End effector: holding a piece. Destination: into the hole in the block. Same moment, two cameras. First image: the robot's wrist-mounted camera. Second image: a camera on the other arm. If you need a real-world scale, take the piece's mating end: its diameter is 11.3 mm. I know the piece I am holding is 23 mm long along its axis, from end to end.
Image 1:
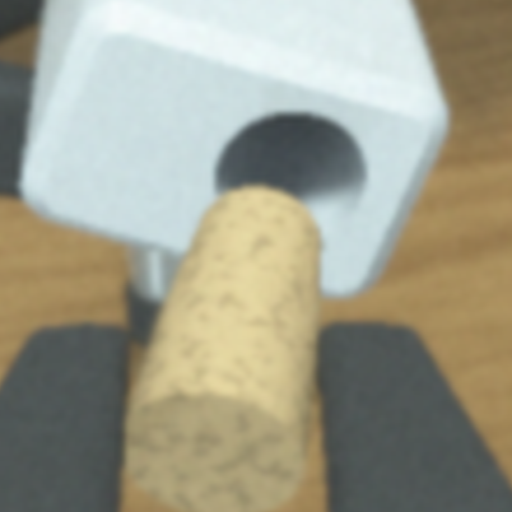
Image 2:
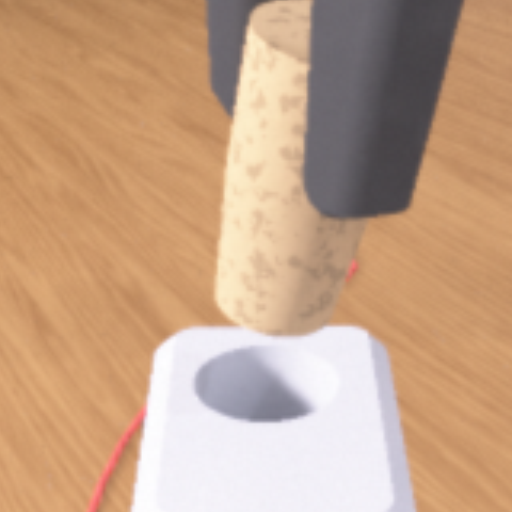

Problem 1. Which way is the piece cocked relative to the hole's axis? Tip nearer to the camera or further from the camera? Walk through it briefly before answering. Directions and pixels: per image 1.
Tip at [259, 237]
20 mm back along its center line: [218, 427]
If it were straight, that would be at [276, 398]
The difference has a component of 27.1 px further from the camera
At about 11.99 px/mm, that's 27.1 / 11.99 = 2.3 mm
Its back end leans asin(2.3 / 20) = 7° that way, so its tip points nearer to the camera
Answer: Nearer
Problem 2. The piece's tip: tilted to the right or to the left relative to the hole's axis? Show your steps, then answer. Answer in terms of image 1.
Tip at [259, 237]
20 mm back along its center line: [218, 427]
If it were straight, that would be at [276, 398]
The difference has a component of 62.5 px to the left
At about 15.65 px/mm, that's 62.5 / 15.65 = 4.0 mm
Its back end leans asin(4.0 / 20) = 12° that way, so its tip points to the right
Answer: Right
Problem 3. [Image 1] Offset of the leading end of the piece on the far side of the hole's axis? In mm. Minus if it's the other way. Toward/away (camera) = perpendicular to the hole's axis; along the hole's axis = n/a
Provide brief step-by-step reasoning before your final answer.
Image 1: tip at [259, 237], hole at [290, 178]
Image 2: tip at [274, 300], hole at [265, 381]
Let g be the gap along the axis, d the offset away from image 1's camera, and s the offset to the right in image 1
s ≈ -2.8 mm
In image 1 it looks 4.1 mm out along the axis: 0.5 g + 0.86 d + 0.02 s = 4.1
In image 2 it looks 6.3 mm out along the axis: 0.84 g + 0.24 d + 0.48 s = 6.3
Solving: g = 9.3 mm, d = -0.5 mm
Answer: -0.5
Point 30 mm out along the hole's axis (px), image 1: [323, 407]
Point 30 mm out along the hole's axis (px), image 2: [262, 32]
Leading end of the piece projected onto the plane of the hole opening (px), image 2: [274, 400]
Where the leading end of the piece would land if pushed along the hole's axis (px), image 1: [253, 175]
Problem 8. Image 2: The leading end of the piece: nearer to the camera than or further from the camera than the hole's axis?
Nearer
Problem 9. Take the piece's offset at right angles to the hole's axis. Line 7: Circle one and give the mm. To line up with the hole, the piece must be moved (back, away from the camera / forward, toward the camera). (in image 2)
Back, away from the camera, 2.8 mm
